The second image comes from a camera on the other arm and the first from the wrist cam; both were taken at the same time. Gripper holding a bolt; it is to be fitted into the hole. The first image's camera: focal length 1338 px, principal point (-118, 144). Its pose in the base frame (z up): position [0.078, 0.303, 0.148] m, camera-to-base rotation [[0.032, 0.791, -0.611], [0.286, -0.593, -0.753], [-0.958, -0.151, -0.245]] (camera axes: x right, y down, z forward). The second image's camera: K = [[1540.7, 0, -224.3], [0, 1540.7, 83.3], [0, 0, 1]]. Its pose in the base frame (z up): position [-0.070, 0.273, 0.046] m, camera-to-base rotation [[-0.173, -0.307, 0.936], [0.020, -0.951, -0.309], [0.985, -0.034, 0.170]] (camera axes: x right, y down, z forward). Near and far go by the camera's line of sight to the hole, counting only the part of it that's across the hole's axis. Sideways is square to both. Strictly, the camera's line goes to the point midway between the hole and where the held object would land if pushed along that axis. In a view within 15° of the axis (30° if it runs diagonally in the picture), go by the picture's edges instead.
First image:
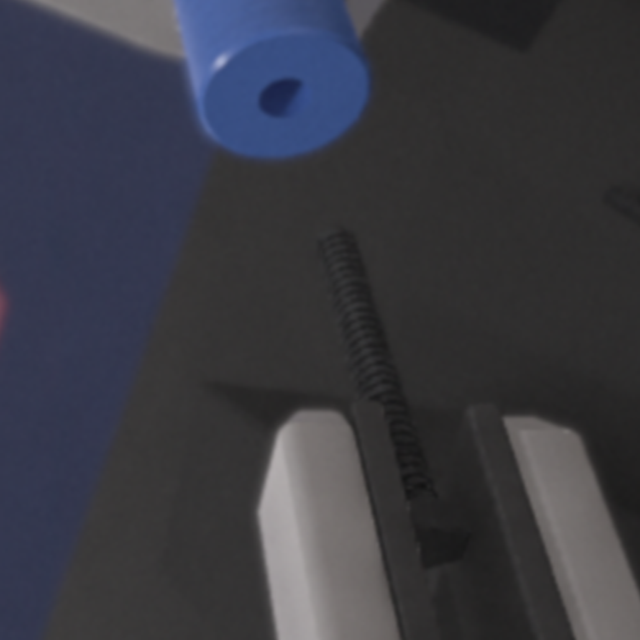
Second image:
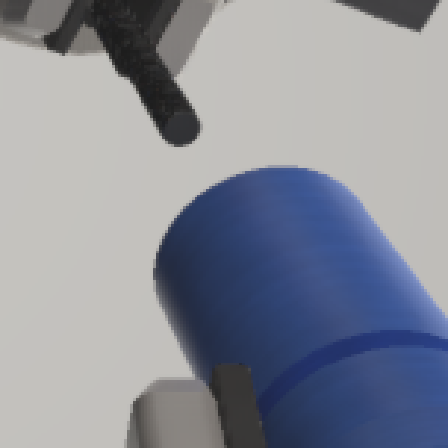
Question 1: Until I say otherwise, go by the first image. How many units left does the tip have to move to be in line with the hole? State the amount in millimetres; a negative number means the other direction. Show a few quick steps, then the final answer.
Tip at (334, 239), hole at (284, 98)
Gap along the axis ≈ 15.8 mm
Pushed straight in, it lands at (291, 96)
Its miss has a component of 7.3 px right
Scale that way ≈ 13.12 px/mm
Offset = 7.3 / 13.12 = 0.6 mm
Answer: 0.6
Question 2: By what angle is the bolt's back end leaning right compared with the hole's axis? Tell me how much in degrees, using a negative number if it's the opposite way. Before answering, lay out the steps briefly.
Tip at (334, 239)
20 mm back along its center line: (406, 481)
If it were straight, that would be at (406, 480)
The difference has a component of 0.5 px left
At about 17.6 px/mm, that's 0.5 / 17.6 = 0.0 mm
Its back end leans asin(0.0 / 20) = 0° that way
Answer: 0
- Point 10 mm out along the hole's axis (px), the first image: (309, 184)
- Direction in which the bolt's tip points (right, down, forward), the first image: [0.04, -0.67, 0.74]
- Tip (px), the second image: (182, 130)
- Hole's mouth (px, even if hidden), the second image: (261, 258)
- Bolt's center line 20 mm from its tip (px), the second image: (112, 14)
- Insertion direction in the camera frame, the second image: [0.05, 0.45, -0.89]
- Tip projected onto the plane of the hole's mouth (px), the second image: (255, 253)
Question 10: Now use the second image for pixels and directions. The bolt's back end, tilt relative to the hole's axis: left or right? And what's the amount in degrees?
0°
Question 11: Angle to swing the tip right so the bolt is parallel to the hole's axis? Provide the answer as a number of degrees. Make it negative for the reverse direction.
0
